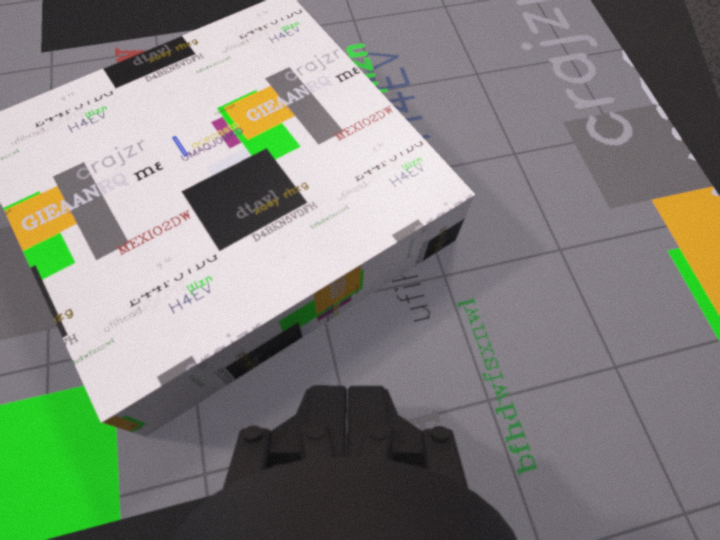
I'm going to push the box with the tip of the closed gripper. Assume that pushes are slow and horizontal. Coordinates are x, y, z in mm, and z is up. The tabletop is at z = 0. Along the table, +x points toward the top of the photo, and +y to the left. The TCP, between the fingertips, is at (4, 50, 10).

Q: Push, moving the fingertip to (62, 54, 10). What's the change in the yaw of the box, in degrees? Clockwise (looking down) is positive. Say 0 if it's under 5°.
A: -11
